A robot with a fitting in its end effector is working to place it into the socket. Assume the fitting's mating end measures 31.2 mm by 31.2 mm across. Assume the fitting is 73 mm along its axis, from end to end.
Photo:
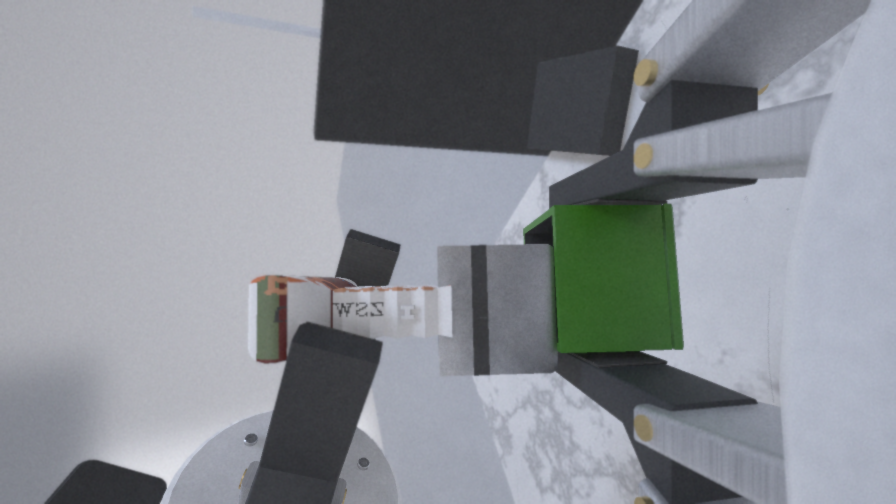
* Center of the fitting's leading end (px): (539, 304)
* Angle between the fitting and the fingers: 70°
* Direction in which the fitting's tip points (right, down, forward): [1.00, -0.02, 0.03]
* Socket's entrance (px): (538, 280)
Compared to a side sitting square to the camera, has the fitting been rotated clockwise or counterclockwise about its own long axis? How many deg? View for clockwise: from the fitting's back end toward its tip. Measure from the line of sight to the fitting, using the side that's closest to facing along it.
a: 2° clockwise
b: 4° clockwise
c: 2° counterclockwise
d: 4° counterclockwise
b
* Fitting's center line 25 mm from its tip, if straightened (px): (451, 305)
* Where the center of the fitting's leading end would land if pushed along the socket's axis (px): (540, 304)
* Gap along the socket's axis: 0.2 mm
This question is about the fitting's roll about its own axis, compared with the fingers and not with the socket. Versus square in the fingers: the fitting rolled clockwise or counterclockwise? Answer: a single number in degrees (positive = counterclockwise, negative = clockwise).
+28
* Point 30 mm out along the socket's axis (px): (433, 282)
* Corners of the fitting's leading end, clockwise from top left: (526, 254), (553, 247), (557, 369), (529, 348)
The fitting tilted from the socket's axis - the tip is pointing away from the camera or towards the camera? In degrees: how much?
0°
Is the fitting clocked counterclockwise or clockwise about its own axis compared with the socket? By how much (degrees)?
2° clockwise
